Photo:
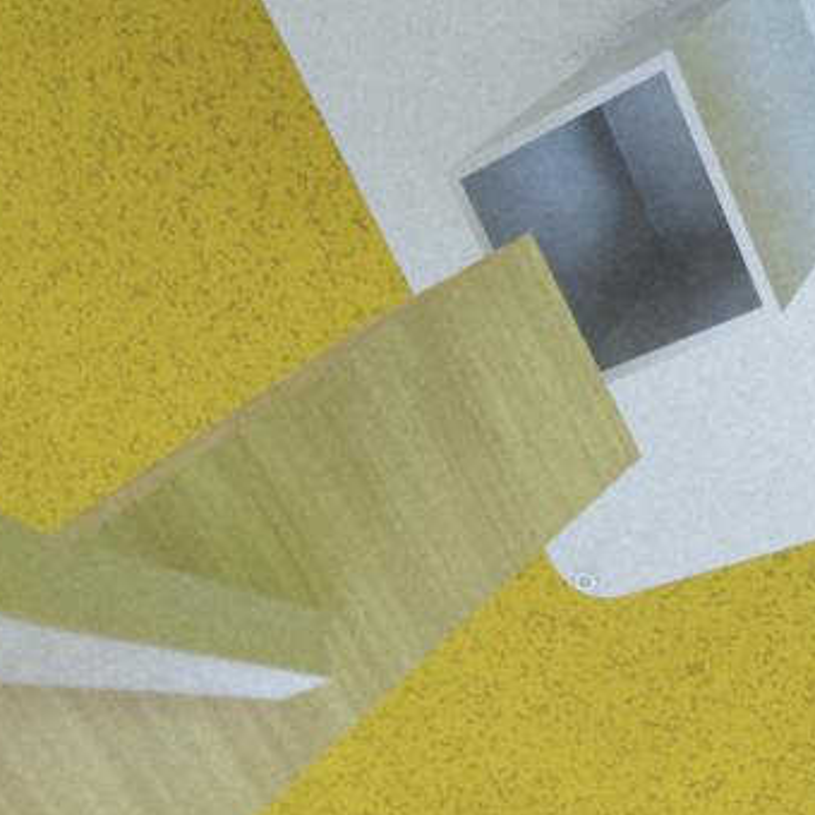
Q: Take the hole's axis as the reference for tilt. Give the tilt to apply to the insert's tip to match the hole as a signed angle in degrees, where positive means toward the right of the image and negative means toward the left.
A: -8.4°

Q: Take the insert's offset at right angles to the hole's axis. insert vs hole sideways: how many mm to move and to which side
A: 5.1 mm, right

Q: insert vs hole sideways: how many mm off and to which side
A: 5.1 mm, left

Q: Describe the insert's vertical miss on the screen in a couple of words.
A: Too far down

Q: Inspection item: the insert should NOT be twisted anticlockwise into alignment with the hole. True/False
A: True

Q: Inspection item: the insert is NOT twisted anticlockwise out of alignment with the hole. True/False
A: False

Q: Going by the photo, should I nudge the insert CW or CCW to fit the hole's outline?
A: Nudge it 3.0° CW.

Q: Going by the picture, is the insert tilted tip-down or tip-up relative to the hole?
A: tip-up

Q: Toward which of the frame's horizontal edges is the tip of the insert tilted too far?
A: Toward the top edge

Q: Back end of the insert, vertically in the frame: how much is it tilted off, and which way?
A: 2.1°, down
